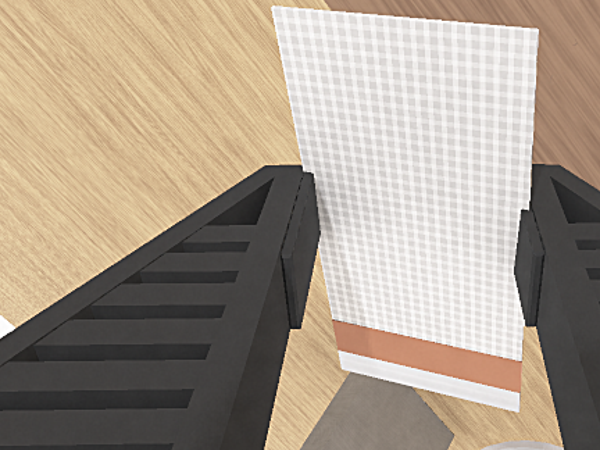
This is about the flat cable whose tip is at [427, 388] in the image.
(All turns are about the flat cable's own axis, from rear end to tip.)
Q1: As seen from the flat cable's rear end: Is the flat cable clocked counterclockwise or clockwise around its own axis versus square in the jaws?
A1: Clockwise
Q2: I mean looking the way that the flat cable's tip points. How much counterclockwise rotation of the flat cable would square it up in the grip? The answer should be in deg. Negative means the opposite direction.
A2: +20
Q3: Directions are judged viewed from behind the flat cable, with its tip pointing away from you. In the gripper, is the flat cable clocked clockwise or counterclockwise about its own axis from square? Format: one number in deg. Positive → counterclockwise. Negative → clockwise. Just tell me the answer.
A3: -20
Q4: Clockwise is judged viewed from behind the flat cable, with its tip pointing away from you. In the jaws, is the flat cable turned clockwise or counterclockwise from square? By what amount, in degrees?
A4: 20° clockwise
